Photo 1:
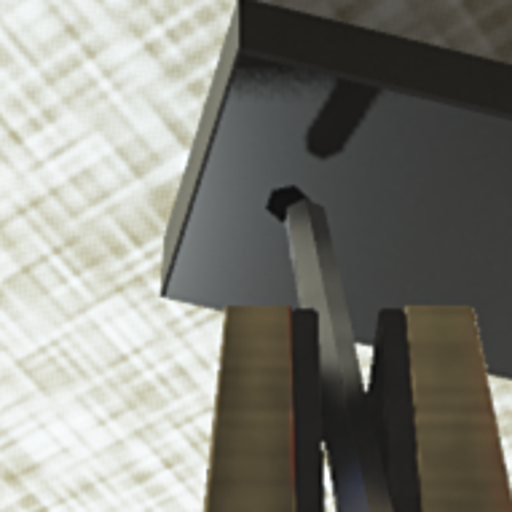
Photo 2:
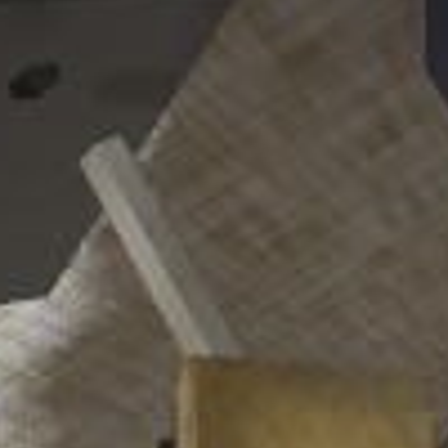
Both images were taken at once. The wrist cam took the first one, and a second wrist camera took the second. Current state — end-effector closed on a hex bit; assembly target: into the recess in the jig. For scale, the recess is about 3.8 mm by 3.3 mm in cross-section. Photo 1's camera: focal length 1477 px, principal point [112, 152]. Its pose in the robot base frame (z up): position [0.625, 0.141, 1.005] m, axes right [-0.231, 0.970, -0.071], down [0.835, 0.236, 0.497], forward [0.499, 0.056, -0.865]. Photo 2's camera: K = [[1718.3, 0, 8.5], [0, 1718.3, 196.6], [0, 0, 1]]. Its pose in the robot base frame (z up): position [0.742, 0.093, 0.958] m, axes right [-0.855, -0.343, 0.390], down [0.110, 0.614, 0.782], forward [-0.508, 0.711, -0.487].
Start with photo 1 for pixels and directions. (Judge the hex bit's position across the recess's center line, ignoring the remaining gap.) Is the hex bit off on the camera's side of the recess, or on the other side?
the camera's side
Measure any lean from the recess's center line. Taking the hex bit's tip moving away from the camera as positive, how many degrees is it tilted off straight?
2°
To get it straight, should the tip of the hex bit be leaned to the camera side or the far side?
Lean it 2° to the camera side.
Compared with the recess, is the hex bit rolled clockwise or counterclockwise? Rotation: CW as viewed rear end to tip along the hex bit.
counterclockwise
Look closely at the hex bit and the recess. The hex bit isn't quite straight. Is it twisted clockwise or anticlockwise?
anticlockwise
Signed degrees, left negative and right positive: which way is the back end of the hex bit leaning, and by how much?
+3°
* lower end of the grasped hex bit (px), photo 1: [304, 216]
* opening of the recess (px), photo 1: [287, 203]
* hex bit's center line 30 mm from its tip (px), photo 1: [354, 465]
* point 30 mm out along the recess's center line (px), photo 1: [302, 448]
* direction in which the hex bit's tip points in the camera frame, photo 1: [0.02, -0.46, 0.89]
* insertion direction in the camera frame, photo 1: [0.07, -0.50, 0.86]
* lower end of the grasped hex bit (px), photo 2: [102, 150]
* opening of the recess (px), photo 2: [34, 81]
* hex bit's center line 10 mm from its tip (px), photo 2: [177, 285]
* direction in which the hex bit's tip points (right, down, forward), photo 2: [-0.42, -0.80, 0.43]
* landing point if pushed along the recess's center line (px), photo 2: [66, 83]
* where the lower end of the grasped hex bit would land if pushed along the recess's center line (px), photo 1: [302, 180]
